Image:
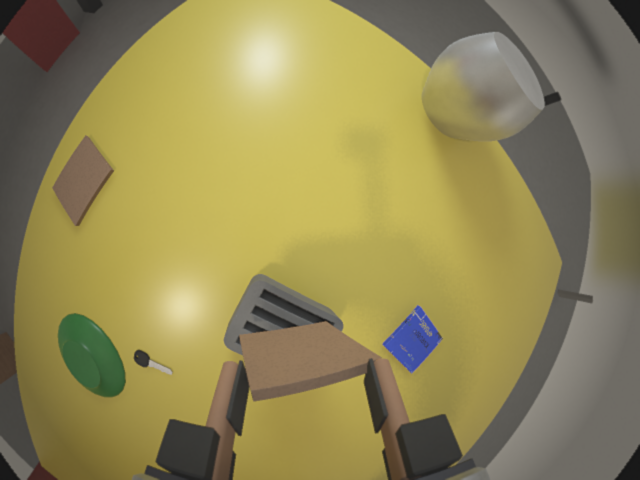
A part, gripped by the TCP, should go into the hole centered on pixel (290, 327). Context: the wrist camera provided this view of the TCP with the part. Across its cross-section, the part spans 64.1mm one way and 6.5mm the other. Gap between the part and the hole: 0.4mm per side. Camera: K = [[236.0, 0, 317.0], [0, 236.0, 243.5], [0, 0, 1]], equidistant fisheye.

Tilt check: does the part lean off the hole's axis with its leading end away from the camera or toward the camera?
away
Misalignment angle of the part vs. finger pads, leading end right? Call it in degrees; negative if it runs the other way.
-19.0
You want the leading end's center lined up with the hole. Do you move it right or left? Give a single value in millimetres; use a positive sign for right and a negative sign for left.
5
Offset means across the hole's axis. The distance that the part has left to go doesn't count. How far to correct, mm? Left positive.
-5 mm
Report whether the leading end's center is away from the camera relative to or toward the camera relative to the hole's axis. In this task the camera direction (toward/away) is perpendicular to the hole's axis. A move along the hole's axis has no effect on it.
toward
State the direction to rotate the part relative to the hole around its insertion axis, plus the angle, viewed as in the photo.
clockwise, 32.7°
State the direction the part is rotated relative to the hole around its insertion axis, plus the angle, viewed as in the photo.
counterclockwise, 32.7°
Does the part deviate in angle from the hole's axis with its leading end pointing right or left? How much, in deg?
left, 8.3 deg
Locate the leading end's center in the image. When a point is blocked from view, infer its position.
(284, 332)
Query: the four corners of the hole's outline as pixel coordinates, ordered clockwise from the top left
(255, 305), (326, 338), (322, 345), (251, 313)
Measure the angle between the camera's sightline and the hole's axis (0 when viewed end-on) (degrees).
23.7 deg
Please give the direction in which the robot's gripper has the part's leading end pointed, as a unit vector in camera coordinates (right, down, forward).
[-0.37, 0.02, 0.93]
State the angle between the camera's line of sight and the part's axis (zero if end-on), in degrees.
24.0 deg
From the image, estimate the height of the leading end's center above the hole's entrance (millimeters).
18 mm
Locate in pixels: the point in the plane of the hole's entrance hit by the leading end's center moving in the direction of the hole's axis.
(282, 323)
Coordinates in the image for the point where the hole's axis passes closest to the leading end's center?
(293, 336)
